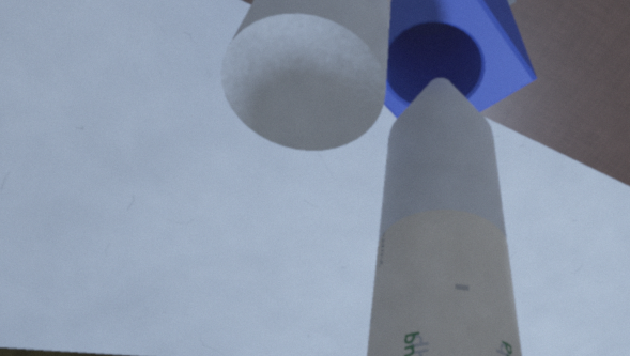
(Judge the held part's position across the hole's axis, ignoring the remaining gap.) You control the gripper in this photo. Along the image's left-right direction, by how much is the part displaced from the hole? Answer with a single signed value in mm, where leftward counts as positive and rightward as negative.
-1.6 mm

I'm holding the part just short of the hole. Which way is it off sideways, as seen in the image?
Right.

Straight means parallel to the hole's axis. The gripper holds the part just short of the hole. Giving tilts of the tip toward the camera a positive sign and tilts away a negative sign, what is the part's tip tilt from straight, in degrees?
+3°

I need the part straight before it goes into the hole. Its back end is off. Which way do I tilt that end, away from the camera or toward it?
Toward the camera.

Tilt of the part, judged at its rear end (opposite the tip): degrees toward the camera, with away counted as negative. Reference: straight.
-3°

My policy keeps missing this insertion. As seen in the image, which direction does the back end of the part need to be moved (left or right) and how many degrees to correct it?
Right, 3 degrees
